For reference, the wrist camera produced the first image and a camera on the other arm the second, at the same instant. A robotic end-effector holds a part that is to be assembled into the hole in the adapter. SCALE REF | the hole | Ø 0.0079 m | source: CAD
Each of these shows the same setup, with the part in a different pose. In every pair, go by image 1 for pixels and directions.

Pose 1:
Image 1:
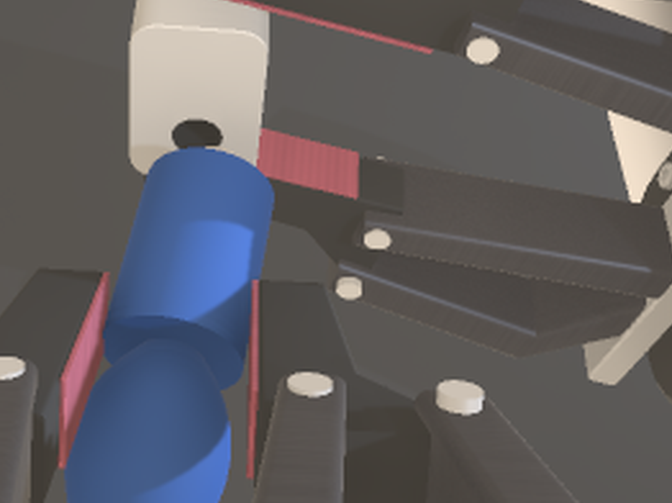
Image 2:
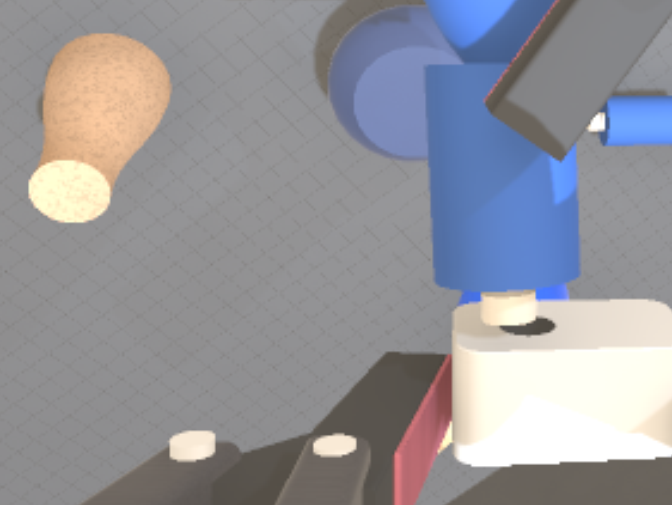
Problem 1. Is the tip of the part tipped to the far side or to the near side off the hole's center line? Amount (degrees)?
Near side, 3°
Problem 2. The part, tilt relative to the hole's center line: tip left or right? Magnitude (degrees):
Right, 7°
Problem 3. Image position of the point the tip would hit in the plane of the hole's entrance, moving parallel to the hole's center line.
(217, 150)
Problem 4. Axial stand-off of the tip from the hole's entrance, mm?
2.1 mm

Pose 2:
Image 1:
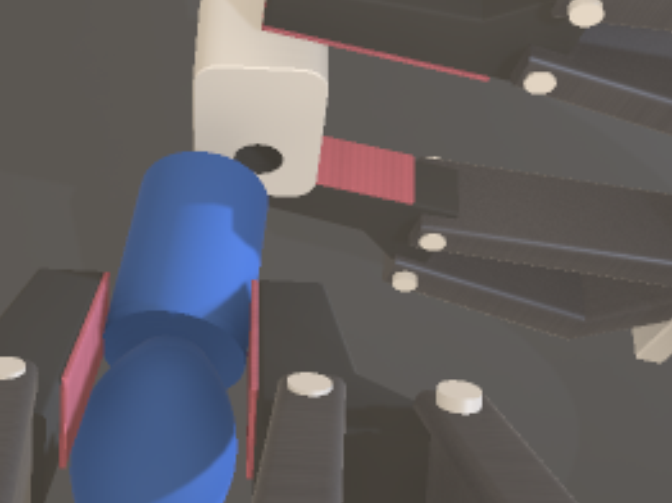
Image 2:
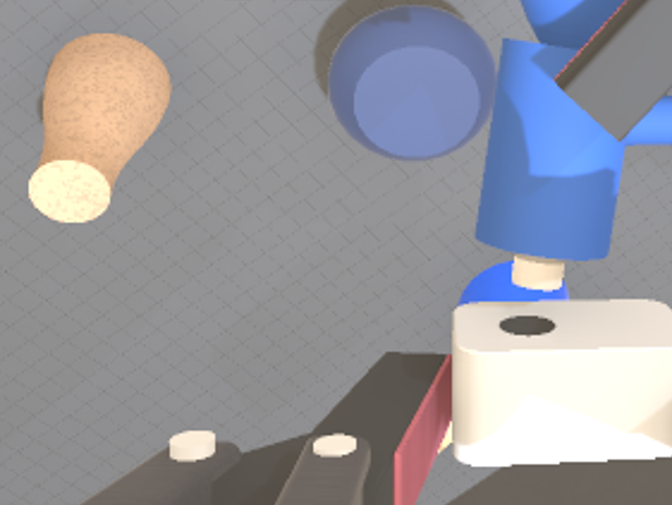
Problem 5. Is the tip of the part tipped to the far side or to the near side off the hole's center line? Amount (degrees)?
Far side, 7°
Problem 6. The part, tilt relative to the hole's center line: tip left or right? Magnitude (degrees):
Right, 5°
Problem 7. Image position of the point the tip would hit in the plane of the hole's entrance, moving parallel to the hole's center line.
(211, 150)
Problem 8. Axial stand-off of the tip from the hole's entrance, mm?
3.5 mm

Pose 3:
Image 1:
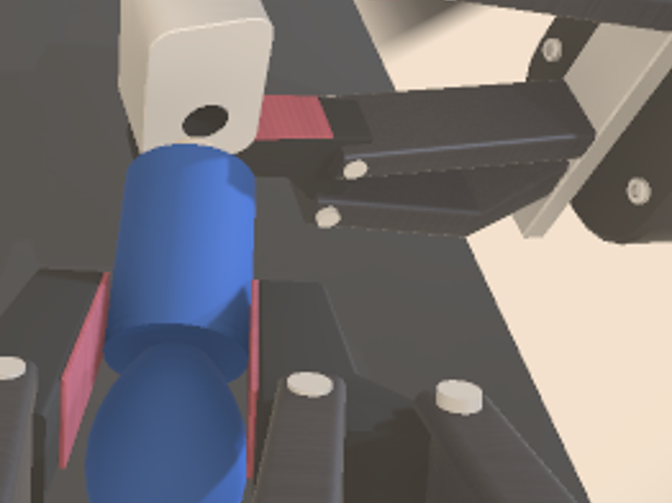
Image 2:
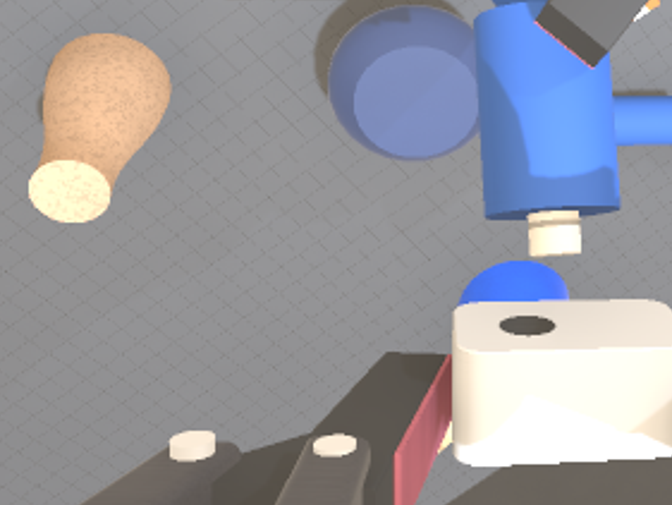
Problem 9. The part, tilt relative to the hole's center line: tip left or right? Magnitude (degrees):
Right, 20°
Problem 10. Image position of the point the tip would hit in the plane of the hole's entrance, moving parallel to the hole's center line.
(177, 109)
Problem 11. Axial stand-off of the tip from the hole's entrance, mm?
8.7 mm
